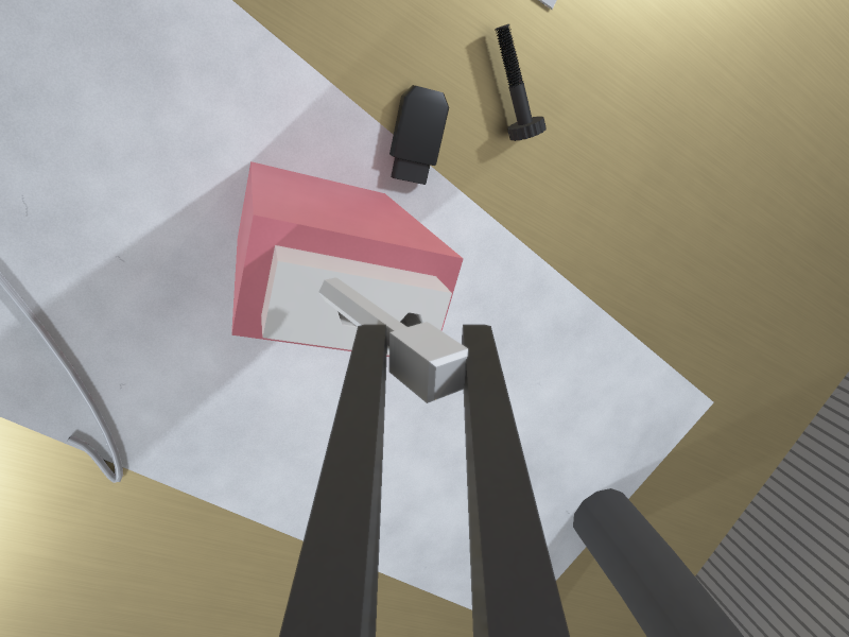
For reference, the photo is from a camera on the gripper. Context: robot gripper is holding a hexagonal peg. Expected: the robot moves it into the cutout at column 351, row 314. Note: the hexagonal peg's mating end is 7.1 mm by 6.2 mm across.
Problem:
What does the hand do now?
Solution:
Tilt the hexagonal peg's rear end 18° left and 12° toward the camera, pivoting on its tip. Roll it 15° clockwise, as seen from its rear end. Shift the hexagonal peg 3 mm right and 13 mm away from the camera. Then guide it straight in.
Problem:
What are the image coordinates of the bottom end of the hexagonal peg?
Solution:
(330, 288)
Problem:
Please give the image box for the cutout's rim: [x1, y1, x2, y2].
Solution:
[338, 302, 364, 326]
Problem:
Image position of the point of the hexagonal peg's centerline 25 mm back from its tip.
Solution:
(379, 325)
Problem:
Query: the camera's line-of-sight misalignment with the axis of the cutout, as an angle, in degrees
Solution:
23
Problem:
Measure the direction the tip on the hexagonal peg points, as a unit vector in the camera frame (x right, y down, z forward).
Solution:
[-0.59, -0.39, 0.71]
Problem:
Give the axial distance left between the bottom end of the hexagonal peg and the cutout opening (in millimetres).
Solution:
10
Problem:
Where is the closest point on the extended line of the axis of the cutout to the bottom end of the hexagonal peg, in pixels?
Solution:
(357, 326)
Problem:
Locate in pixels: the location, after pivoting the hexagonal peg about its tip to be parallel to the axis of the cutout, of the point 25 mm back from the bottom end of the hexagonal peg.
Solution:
(343, 323)
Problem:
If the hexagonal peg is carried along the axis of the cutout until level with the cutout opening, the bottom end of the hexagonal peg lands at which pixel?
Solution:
(325, 277)
